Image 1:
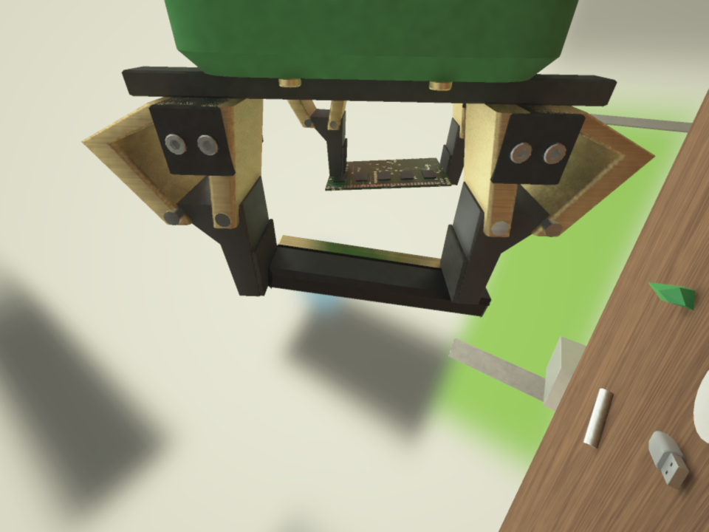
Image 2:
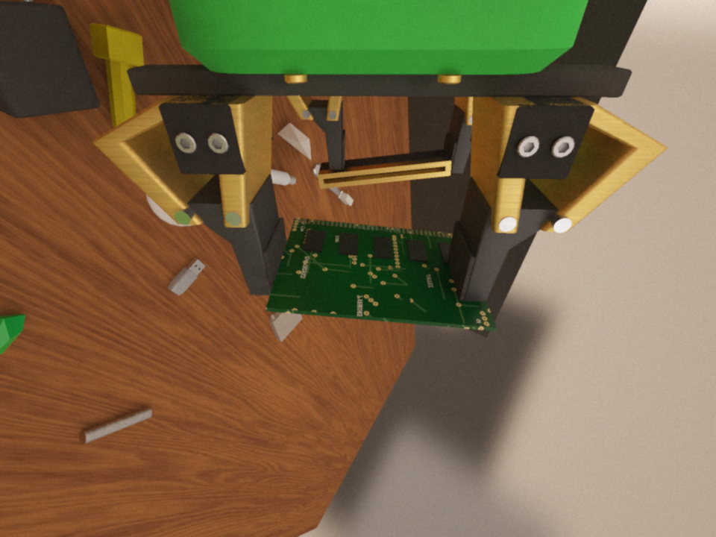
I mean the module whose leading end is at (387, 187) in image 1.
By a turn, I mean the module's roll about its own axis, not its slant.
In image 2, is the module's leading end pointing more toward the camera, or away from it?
Away
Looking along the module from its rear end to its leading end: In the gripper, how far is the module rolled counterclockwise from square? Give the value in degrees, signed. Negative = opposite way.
-6
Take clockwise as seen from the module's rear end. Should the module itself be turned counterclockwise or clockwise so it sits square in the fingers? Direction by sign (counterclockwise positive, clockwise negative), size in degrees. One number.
6
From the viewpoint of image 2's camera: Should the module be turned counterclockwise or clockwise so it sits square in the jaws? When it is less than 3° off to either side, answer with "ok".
Counterclockwise
